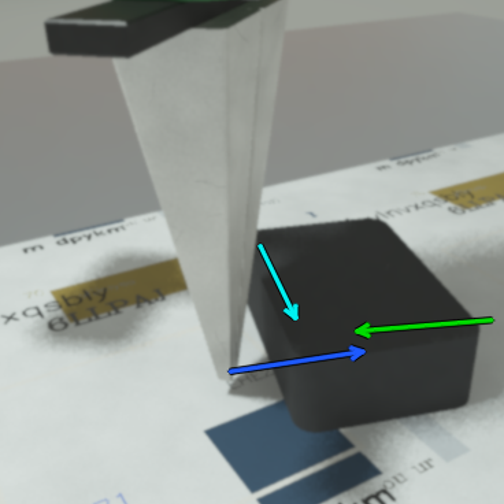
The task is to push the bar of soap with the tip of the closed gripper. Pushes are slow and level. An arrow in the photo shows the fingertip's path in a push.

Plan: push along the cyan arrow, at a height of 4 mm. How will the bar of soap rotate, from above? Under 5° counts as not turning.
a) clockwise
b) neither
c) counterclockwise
c

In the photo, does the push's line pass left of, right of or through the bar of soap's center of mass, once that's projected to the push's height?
Left of it

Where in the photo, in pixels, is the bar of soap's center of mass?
[346, 309]

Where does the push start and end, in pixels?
From [260, 245] to [295, 317]
